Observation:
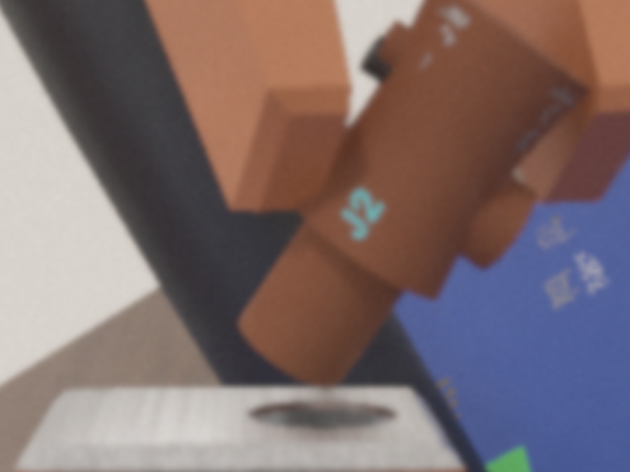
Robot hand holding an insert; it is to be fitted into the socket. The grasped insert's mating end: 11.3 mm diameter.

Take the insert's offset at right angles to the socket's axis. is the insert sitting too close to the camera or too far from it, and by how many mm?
too far from the camera, 12.8 mm
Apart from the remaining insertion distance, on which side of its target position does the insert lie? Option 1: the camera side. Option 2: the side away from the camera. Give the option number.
2
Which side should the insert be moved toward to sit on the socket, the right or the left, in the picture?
right
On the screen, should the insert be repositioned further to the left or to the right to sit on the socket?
It should be repositioned further to the right.
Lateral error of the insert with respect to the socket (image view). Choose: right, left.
Left
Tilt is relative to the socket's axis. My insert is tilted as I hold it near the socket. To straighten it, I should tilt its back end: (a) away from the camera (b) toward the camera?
a
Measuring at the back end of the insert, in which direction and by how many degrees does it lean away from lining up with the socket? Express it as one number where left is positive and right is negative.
-34°
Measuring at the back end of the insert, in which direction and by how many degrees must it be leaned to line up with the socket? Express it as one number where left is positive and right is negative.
+34°
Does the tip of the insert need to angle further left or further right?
Further right
